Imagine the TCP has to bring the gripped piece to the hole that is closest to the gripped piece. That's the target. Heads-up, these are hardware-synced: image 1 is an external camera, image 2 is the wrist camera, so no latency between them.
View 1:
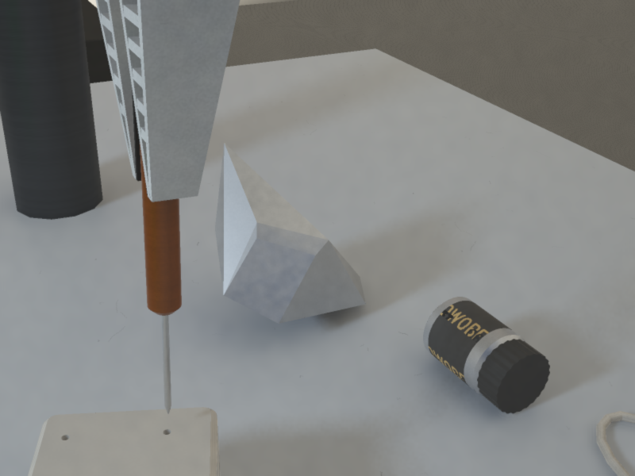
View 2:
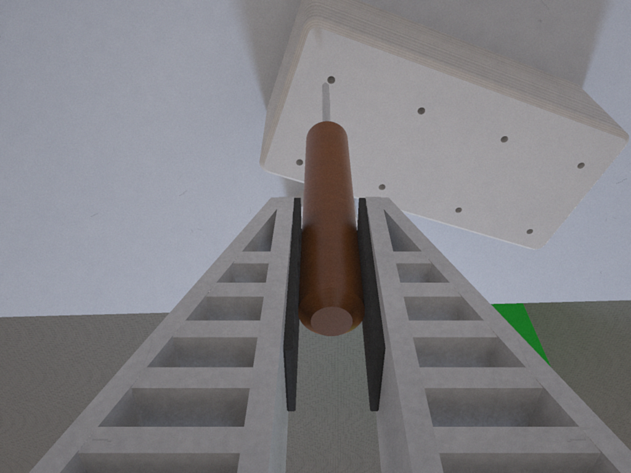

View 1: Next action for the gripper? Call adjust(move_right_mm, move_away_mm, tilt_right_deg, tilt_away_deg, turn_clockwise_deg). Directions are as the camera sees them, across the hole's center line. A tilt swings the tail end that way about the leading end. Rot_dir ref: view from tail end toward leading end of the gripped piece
adjust(-0.9, -2.2, -2, -1, 0)
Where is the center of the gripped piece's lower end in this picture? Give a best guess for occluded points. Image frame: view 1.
(168, 413)
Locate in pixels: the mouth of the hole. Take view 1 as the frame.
(167, 432)
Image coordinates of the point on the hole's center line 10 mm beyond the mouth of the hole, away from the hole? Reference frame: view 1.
(164, 407)
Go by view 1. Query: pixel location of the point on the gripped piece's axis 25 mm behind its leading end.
(166, 348)
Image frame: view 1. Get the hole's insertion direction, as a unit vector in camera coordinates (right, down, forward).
[-0.01, 0.89, 0.46]
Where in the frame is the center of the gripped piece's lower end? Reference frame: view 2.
(325, 82)
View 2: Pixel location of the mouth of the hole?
(331, 80)
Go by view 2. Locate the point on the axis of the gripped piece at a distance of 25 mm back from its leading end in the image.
(326, 115)
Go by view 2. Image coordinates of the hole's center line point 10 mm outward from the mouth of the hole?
(332, 92)
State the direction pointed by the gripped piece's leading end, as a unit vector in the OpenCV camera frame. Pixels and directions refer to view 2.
[0.00, -0.59, 0.81]
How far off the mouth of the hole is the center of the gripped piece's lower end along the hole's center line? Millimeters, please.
5.5 mm
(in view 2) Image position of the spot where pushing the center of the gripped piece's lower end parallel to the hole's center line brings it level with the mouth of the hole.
(325, 75)
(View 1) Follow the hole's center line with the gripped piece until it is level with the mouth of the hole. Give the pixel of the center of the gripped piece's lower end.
(169, 427)
